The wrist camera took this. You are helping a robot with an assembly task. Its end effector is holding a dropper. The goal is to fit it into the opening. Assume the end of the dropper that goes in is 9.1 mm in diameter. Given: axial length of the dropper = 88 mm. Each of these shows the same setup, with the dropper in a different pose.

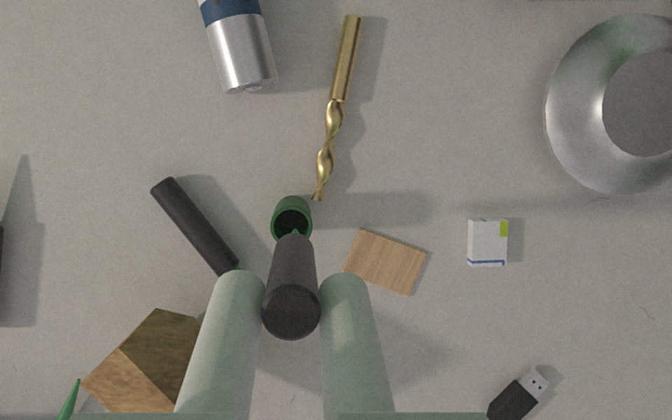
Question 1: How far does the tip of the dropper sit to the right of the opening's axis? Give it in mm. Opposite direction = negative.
1.8

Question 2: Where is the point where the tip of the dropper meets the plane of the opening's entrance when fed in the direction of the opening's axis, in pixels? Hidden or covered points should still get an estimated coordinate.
[295, 227]

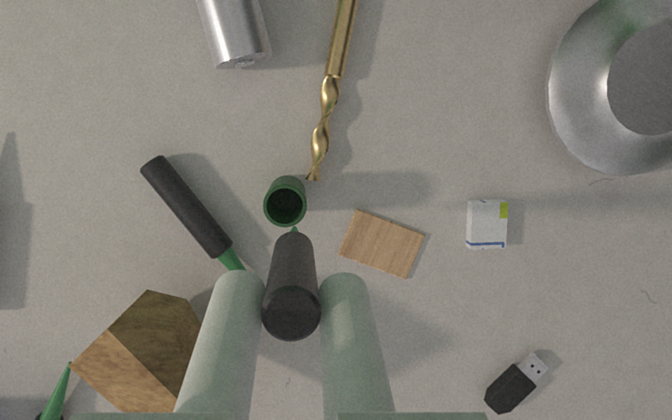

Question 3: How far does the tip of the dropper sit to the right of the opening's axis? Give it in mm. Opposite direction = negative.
4.0

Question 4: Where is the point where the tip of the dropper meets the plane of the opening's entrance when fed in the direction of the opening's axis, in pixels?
[294, 225]

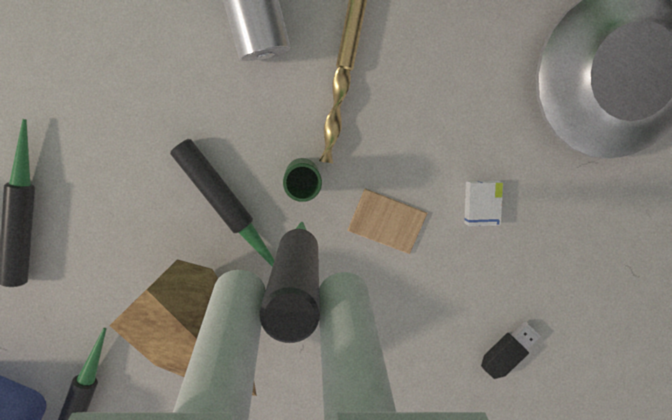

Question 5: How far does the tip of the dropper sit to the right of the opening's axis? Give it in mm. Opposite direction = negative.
-0.5

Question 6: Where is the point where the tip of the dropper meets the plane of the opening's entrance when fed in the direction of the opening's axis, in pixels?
[301, 211]

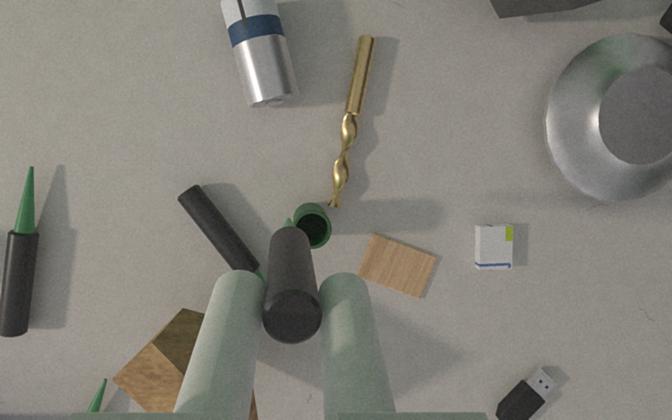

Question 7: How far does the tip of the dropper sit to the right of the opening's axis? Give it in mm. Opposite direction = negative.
-10.1

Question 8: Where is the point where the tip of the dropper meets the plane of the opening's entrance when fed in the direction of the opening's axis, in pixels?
[289, 213]

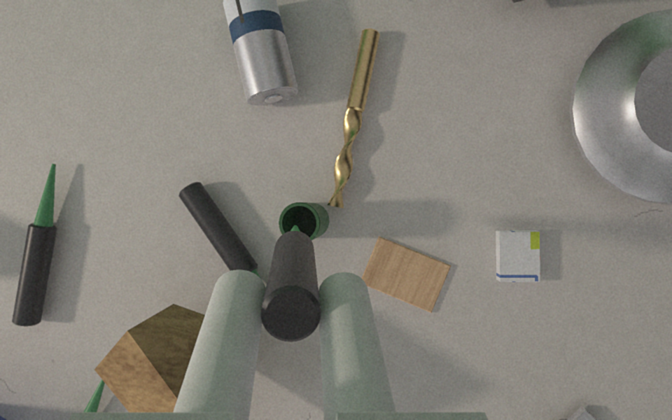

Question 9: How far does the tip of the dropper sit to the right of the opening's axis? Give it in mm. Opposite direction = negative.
0.4

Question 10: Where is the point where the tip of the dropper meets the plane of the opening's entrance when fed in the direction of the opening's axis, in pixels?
[300, 226]

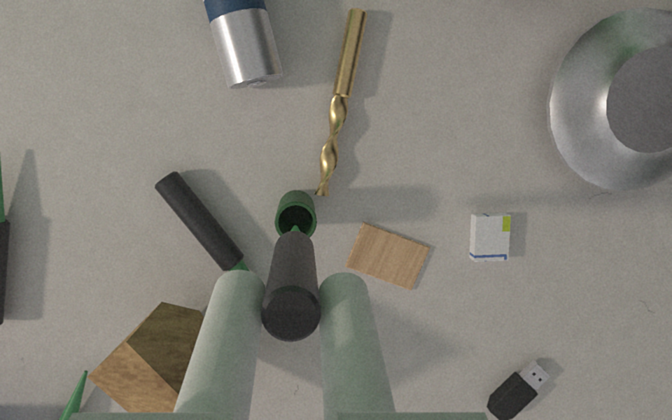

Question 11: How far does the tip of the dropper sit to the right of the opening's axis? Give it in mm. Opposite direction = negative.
0.0

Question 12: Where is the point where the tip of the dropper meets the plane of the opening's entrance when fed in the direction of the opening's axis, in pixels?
[295, 222]

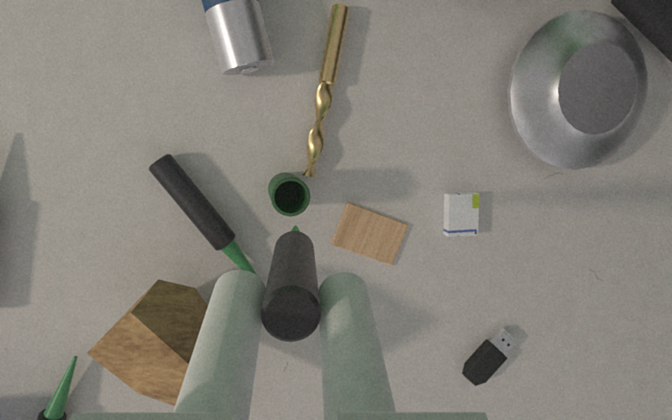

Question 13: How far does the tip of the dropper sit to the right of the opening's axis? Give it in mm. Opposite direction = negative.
-0.4

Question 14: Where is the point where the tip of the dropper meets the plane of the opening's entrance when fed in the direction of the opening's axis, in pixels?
[290, 217]

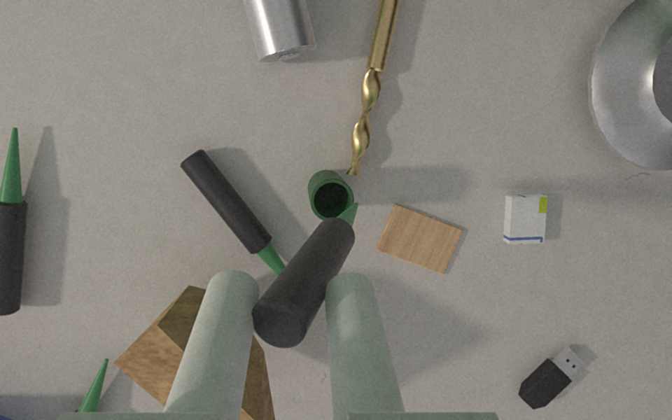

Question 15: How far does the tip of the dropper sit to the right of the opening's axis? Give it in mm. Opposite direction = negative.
9.2

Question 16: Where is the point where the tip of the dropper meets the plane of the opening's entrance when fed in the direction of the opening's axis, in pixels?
[354, 201]
